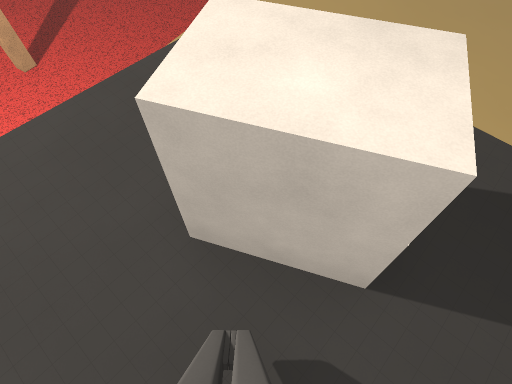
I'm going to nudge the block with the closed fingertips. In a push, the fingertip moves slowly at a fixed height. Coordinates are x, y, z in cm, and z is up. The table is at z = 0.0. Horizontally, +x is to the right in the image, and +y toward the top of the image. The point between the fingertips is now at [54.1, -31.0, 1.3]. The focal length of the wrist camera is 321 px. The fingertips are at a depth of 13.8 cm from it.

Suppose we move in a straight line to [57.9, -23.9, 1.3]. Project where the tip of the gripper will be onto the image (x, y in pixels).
[304, 193]

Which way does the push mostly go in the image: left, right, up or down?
up

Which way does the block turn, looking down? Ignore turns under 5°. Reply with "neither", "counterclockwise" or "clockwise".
counterclockwise
